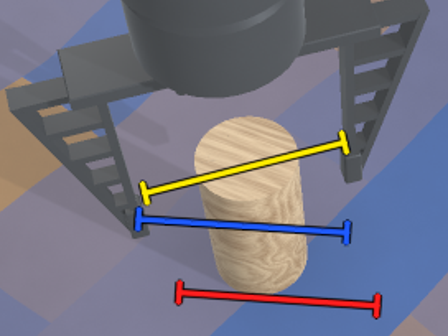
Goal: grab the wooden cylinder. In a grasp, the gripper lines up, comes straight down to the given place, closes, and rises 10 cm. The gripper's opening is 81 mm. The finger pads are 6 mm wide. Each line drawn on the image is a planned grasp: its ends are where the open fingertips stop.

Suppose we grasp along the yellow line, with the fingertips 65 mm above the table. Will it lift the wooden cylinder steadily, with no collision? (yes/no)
yes
